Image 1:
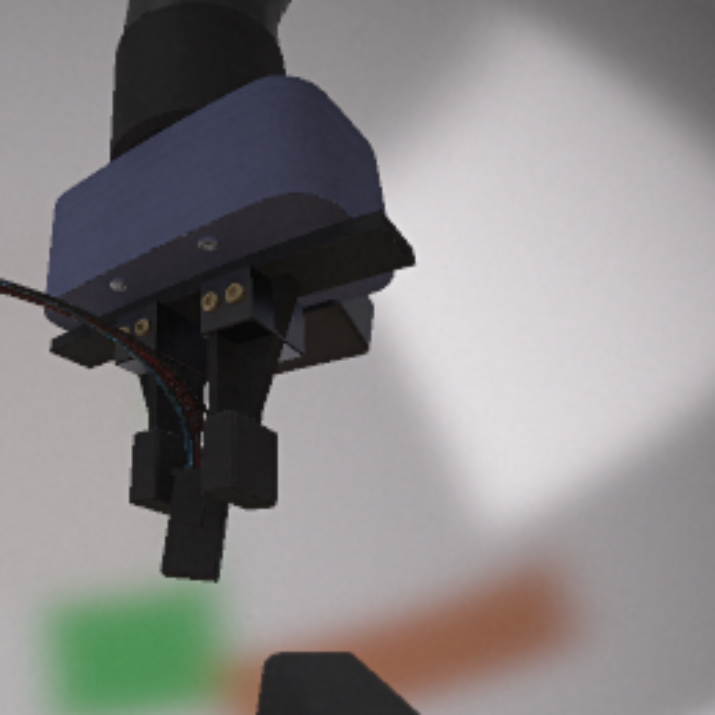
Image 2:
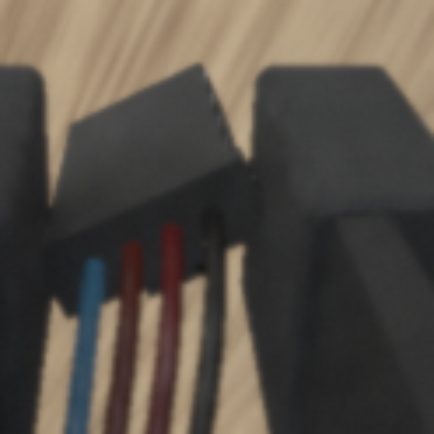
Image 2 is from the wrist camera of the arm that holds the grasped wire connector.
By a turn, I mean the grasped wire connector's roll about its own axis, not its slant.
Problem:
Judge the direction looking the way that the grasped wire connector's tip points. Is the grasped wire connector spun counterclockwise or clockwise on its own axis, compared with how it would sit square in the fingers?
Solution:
Counterclockwise

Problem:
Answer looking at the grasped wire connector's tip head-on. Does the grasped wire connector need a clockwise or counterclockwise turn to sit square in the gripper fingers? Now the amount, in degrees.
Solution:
Counterclockwise, 26°
